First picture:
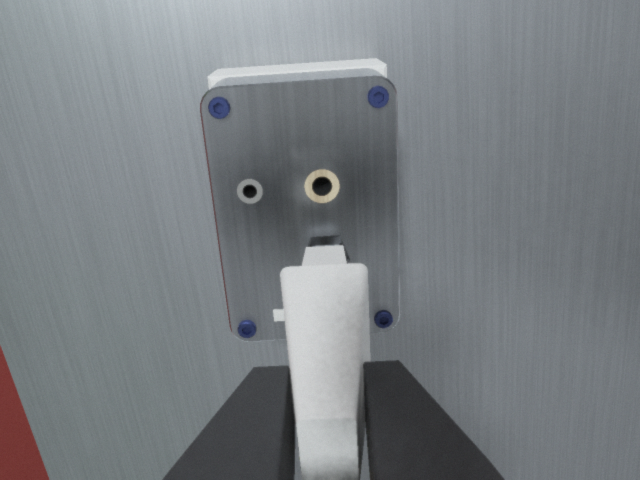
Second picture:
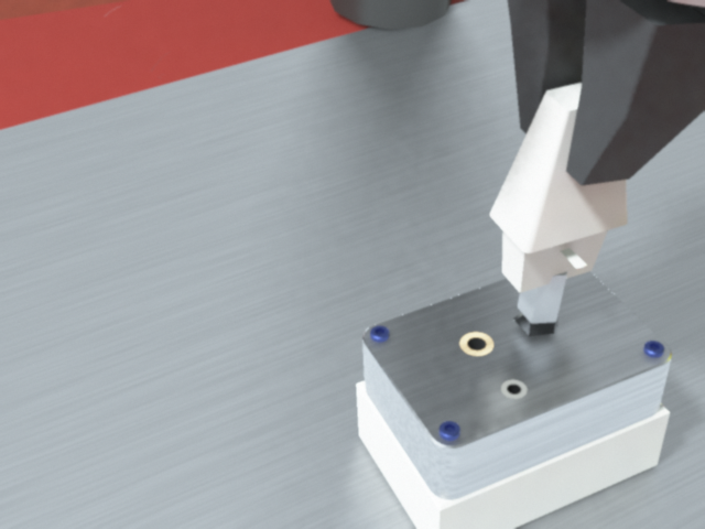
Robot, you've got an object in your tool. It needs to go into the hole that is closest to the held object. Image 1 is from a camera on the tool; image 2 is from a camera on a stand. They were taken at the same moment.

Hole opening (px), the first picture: (326, 254)
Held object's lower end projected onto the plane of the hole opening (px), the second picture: (537, 321)
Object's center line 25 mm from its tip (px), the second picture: (552, 247)
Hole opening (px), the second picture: (537, 321)
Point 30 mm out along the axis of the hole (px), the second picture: (545, 244)
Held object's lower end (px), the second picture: (538, 311)
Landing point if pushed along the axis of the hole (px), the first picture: (326, 255)
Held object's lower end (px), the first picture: (326, 260)
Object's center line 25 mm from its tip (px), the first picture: (327, 305)
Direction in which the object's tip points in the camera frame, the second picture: [-0.03, 0.76, 0.65]
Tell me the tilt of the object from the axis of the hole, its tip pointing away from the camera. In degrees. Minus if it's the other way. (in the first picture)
-3
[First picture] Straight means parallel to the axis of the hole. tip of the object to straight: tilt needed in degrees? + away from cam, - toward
+3°
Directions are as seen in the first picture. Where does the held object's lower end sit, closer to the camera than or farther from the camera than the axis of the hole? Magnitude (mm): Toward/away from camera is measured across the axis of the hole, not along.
0 mm
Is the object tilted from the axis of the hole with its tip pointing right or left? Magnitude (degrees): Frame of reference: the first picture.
3 deg right
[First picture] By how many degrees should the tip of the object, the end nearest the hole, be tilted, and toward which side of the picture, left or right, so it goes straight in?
3° to the left
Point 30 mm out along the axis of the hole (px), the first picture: (331, 301)
